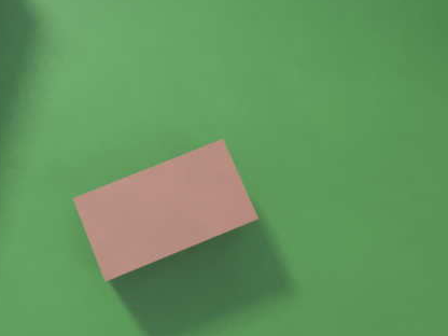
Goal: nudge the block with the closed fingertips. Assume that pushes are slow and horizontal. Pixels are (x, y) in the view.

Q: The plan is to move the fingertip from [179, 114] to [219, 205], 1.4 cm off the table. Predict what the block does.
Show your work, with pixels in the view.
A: In the view, it goes mostly down.
The center of mass is at [162, 211].
The push's line passes right of the center of mass.
Pushing down, right of the center of mass, turns it clockwise.
Answer: It slides, and turns clockwise by about 45° (seen from above).
